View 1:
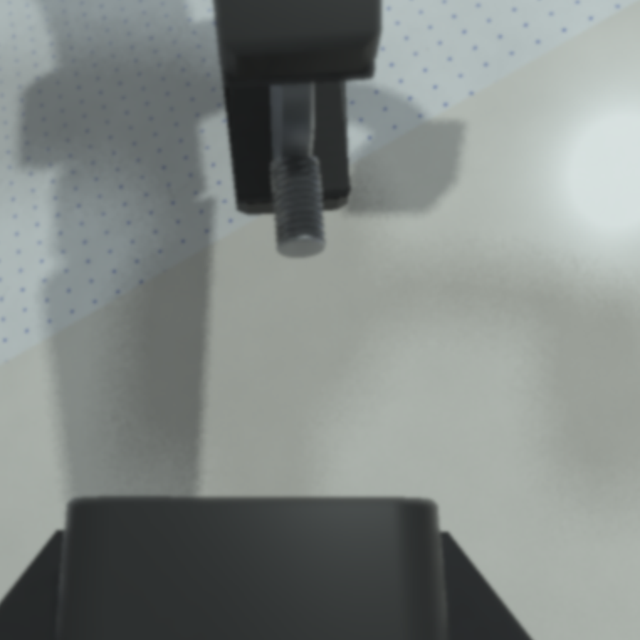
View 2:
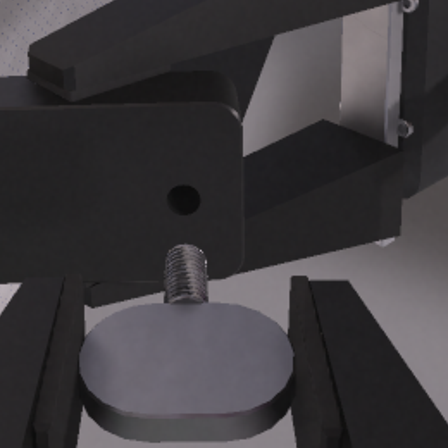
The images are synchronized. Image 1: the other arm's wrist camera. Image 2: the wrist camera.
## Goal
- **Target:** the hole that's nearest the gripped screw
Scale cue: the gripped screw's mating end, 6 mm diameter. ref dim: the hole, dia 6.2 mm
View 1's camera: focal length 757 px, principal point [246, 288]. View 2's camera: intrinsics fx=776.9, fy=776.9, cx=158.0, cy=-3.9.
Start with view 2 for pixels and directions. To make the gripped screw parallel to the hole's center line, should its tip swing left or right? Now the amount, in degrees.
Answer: 0 degrees
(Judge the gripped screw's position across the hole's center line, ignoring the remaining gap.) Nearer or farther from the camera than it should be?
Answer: nearer
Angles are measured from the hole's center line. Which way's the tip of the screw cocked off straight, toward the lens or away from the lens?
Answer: Toward
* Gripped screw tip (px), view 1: [301, 249]
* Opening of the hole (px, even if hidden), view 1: [243, 504]
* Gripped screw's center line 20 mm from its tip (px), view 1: [290, 102]
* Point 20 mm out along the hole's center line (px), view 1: [244, 321]
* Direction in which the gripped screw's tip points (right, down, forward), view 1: [0.05, 0.94, -0.34]
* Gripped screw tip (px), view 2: [185, 260]
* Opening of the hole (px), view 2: [183, 200]
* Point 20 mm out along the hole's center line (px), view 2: [183, 265]
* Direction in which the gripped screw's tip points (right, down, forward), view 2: [0.03, -0.31, 0.95]
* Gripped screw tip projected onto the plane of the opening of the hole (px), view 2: [185, 166]
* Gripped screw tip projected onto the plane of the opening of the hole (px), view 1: [307, 503]
